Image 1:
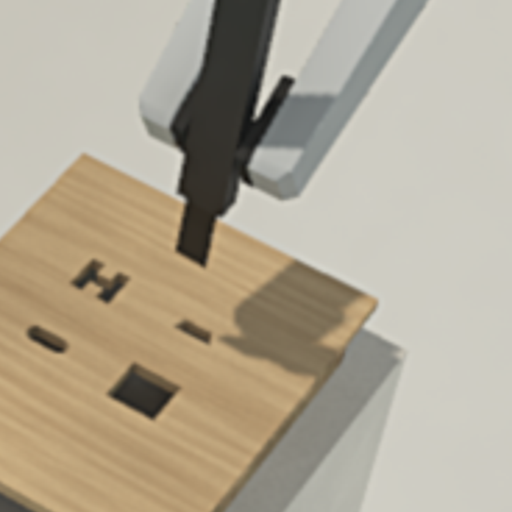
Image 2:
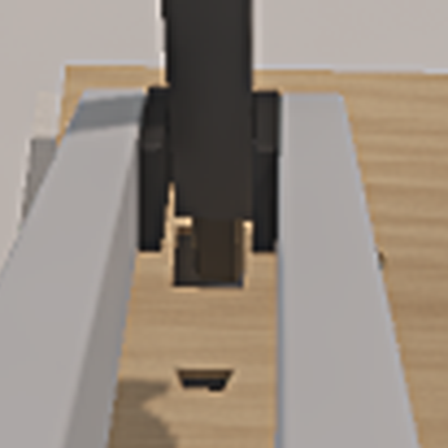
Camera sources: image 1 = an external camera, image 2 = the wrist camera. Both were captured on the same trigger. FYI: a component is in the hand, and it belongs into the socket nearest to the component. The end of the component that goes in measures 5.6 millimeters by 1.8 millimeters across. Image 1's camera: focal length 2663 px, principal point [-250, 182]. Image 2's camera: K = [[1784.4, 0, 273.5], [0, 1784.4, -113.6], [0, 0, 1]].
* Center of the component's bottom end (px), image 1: [193, 257]
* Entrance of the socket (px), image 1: [195, 330]
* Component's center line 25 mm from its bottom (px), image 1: [217, 142]
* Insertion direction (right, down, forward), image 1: [-0.03, 0.71, 0.70]
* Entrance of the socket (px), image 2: [203, 378]
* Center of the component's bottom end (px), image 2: [218, 274]
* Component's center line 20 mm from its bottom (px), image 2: [214, 160]
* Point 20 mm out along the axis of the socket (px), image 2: [201, 285]
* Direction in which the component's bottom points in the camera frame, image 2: [0.00, 0.72, 0.70]
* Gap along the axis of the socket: 18 mm
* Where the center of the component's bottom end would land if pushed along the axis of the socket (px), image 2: [219, 357]
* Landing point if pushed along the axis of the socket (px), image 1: [177, 335]
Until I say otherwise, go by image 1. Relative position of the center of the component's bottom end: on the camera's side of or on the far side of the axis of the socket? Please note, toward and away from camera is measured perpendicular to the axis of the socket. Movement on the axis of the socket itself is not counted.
Camera's side
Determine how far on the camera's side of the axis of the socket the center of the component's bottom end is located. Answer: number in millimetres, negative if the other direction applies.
2
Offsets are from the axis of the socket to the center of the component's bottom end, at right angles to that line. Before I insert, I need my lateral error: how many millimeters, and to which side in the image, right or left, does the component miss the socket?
3 mm, left
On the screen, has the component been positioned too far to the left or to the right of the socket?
It has been positioned too far to the left.
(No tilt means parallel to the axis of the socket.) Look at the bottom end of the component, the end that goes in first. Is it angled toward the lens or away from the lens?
away
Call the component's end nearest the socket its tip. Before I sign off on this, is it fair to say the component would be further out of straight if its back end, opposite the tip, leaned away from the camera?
No
